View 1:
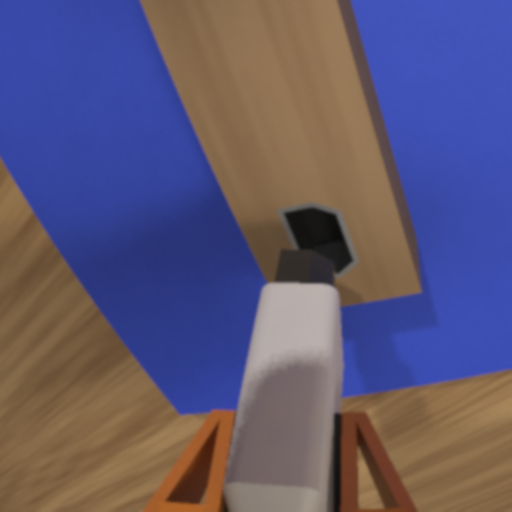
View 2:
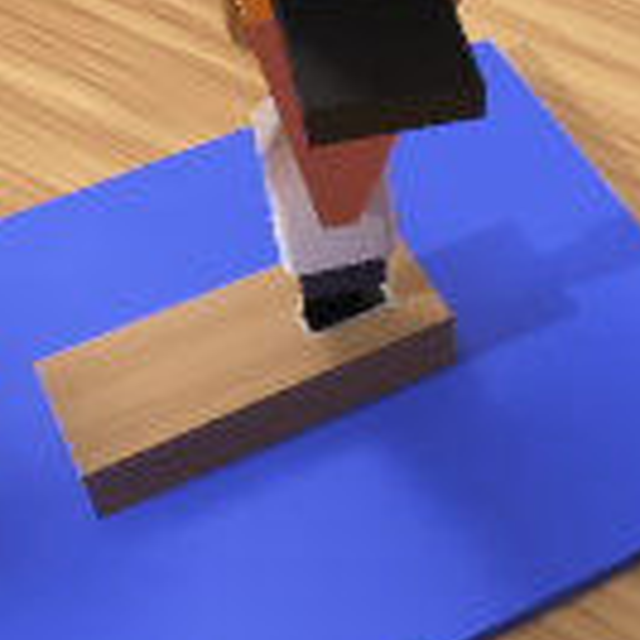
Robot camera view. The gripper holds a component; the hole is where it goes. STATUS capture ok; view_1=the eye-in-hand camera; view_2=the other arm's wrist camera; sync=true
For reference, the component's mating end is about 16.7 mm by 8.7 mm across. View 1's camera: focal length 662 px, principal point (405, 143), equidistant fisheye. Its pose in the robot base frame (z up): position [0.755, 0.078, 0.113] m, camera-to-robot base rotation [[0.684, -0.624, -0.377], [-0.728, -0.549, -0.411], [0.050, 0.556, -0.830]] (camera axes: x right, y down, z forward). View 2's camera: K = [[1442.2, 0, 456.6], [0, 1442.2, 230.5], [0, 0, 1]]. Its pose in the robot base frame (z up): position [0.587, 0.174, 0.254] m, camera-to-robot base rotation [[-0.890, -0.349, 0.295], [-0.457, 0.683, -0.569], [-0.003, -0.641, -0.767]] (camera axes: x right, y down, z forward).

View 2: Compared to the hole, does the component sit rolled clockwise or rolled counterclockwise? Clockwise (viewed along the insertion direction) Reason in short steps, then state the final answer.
Across its tip, its midline runs from (299, 284) to (384, 265)
Matched to the hole, that would run from (302, 292) to (380, 257)
So it's rolled about 14° clockwise
So: Clockwise
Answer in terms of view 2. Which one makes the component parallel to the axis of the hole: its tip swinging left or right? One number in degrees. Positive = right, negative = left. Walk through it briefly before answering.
Tip at (342, 274)
10 mm back along its center line: (337, 243)
If it were straight, that would be at (338, 241)
The difference has a component of 1.8 px left
At about 5.32 px/mm, that's 1.8 / 5.32 = 0.3 mm
Its rear end leans asin(0.3 / 10) = 2° that way, so its tip points right
So: -2
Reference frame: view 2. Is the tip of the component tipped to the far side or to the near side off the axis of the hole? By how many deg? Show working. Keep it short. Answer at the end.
If it were straight, the component would be seen about 38° from end-on
It's seen about 36° from end-on
Its rear end leans 38 - 36 = 2° to the near side, so its tip points to the far side
So: 2 degrees to the far side
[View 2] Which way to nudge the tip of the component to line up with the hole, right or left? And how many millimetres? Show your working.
Tip at (342, 274), hole at (341, 302)
Gap along the axis ≈ 10.5 mm
Pushed straight in, it lands at (345, 307)
Its miss has a component of 3.1 px right
Scale that way ≈ 5.02 px/mm
Offset = 3.1 / 5.02 = 0.6 mm
So: 0.6 mm left
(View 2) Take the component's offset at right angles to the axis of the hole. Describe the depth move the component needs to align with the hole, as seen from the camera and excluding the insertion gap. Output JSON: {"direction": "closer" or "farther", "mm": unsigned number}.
{"direction": "farther", "mm": 1.3}
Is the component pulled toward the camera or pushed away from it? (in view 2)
pulled
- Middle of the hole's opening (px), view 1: (321, 242)
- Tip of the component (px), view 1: (310, 285)
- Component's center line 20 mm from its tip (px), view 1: (298, 376)
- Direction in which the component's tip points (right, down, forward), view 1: [-0.01, -0.52, 0.85]
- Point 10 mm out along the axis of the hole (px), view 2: (338, 271)
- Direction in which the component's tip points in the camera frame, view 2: [0.03, 0.61, 0.79]
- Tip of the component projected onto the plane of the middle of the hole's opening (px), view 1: (313, 244)
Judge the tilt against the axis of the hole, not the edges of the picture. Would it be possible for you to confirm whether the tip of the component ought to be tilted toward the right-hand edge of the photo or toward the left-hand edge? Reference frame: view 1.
It ought to be tilted toward the left-hand edge.
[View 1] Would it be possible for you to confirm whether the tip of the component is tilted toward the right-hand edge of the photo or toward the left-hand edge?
It is tilted toward the right-hand edge.
